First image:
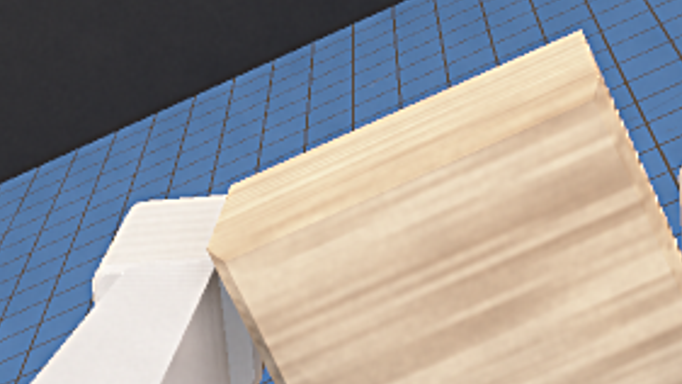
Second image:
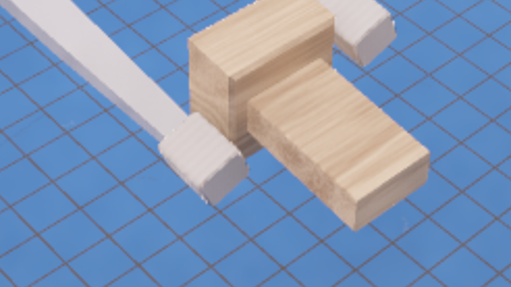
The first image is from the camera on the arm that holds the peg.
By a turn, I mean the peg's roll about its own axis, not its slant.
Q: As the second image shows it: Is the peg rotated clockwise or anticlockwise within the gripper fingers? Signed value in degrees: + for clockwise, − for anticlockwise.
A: 20
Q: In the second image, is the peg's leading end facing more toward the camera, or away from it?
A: toward
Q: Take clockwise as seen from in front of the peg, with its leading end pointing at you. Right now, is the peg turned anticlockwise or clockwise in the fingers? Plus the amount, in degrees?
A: 20° clockwise
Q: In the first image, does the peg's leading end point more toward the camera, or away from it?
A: away
